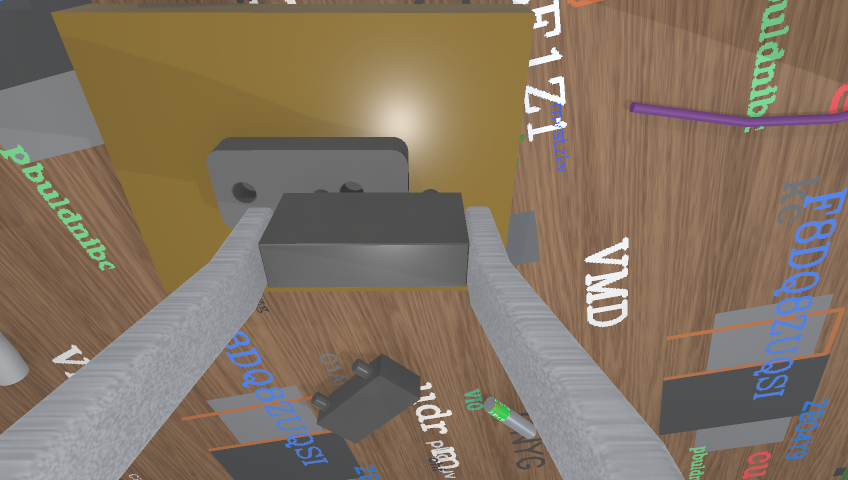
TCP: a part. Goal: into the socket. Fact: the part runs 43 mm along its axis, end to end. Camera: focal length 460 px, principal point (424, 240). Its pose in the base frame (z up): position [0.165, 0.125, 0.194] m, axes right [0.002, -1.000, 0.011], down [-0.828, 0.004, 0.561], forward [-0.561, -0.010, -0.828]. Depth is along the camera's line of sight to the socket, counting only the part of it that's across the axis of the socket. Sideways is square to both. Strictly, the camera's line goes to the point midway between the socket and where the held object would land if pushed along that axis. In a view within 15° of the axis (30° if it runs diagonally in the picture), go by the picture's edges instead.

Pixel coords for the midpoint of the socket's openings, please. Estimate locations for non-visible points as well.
(297, 193)
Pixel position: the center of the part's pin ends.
(376, 198)
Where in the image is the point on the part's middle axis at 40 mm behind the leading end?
(366, 260)
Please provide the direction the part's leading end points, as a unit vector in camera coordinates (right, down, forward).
[-0.01, -0.56, 0.83]
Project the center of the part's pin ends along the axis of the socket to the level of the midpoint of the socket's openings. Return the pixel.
(376, 194)
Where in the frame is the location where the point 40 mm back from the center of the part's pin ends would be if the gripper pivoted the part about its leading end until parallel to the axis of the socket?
(366, 260)
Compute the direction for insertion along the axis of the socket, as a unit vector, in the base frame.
[0.00, 0.00, -1.00]
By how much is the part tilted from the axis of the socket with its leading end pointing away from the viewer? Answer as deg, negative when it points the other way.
0.0
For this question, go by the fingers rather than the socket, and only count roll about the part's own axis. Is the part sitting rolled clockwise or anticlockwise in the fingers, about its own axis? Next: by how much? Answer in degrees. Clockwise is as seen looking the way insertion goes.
0.0°
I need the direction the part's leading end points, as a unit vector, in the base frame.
[0.00, 0.00, -1.00]
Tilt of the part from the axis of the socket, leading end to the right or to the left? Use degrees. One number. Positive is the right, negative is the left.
0.0
